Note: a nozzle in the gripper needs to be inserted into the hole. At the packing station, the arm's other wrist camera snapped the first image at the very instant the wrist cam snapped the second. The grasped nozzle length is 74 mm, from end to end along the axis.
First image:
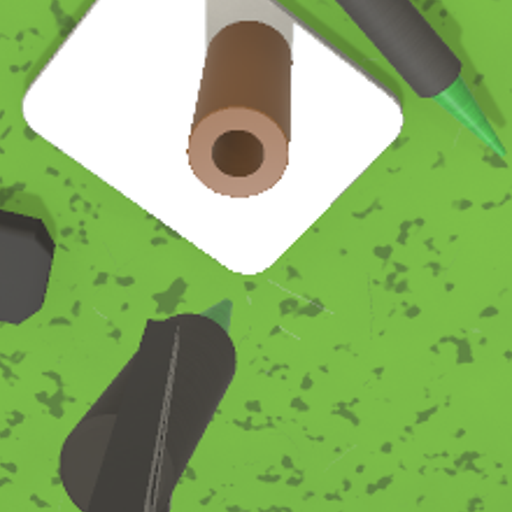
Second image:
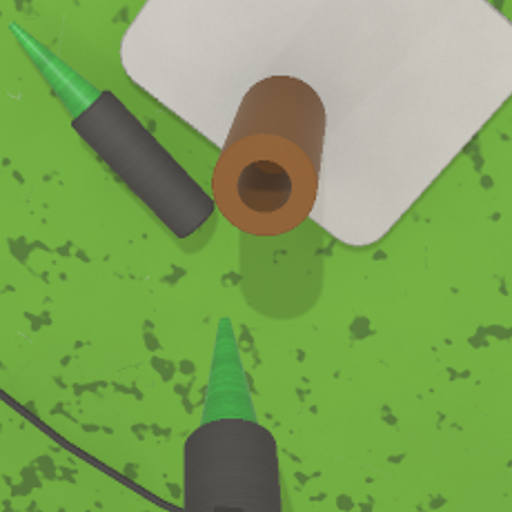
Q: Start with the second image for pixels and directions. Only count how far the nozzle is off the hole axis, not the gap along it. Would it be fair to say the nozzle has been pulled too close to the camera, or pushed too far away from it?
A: pushed
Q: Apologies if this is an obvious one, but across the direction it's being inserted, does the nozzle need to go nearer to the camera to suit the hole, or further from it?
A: nearer
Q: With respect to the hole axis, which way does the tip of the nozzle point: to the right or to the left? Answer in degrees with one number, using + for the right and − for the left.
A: -12
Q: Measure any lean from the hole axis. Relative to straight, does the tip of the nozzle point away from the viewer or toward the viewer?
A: toward
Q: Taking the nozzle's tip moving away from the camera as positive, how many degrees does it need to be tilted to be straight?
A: 15°
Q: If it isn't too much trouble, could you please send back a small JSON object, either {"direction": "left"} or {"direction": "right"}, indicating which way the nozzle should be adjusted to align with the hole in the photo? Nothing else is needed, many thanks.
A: {"direction": "right"}
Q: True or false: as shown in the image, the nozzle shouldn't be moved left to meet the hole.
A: True
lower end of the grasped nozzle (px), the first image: x=226, y=304
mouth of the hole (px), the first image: x=237, y=153
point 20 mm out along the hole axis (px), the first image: x=233, y=194
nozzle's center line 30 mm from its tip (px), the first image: x=191, y=357
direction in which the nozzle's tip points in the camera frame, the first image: [0.21, -0.18, 0.96]
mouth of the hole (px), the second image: x=264, y=186
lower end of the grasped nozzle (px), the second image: x=224, y=321
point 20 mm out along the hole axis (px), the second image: x=256, y=216
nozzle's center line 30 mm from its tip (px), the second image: x=230, y=449
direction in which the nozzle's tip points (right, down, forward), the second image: [-0.05, -0.71, 0.71]
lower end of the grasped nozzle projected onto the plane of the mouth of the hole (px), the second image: x=257, y=197
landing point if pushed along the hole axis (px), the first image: x=244, y=144
